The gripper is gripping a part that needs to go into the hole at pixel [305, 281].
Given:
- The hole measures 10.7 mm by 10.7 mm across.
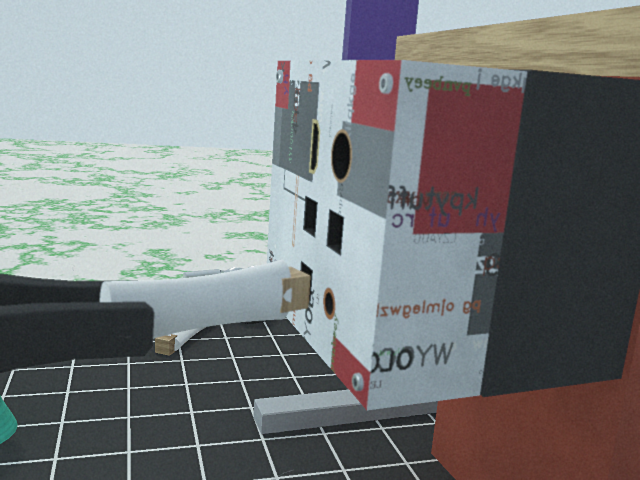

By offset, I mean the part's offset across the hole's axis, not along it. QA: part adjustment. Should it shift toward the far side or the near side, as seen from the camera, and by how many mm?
Far side, 16.3 mm

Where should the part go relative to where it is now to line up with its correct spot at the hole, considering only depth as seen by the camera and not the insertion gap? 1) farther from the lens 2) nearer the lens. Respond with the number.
1

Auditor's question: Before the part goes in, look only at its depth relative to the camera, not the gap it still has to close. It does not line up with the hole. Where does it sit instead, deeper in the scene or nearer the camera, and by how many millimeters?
Nearer the camera, 16.3 mm

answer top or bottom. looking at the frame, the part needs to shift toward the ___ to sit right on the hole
top

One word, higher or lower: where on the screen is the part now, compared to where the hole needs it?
lower

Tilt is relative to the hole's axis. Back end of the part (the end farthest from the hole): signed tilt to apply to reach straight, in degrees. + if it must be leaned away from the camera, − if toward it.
13°

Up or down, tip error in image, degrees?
Up 5°

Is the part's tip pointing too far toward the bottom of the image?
No
